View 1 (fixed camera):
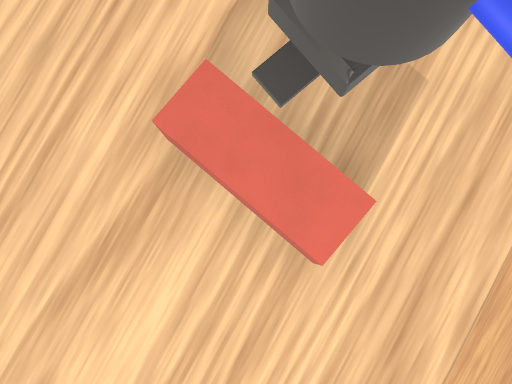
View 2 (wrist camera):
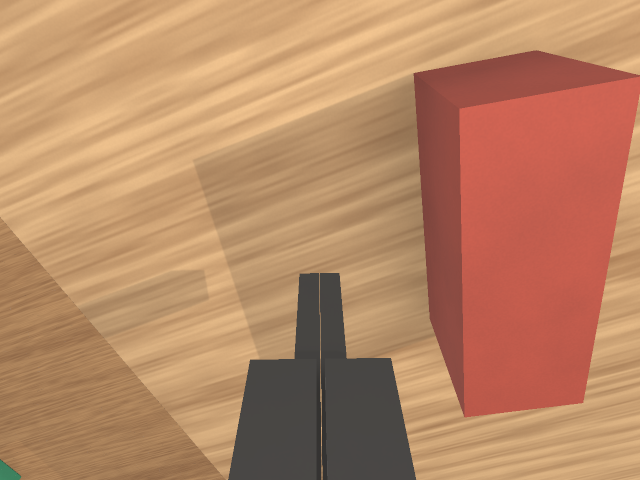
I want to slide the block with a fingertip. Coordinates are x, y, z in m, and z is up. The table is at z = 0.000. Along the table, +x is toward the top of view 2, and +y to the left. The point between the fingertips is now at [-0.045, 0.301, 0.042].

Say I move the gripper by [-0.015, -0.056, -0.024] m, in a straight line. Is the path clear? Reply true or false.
false

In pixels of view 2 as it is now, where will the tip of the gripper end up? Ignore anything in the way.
[446, 285]

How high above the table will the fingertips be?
0.017 m

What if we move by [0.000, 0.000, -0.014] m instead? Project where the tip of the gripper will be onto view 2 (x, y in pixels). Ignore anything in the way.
[319, 270]

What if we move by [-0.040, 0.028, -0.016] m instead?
[258, 341]
